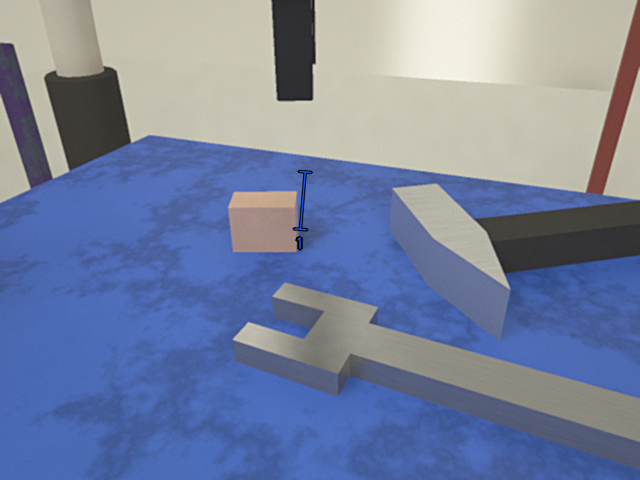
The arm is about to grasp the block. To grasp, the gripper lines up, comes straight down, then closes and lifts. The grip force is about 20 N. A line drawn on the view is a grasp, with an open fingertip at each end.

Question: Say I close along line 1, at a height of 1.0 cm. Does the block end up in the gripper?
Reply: No
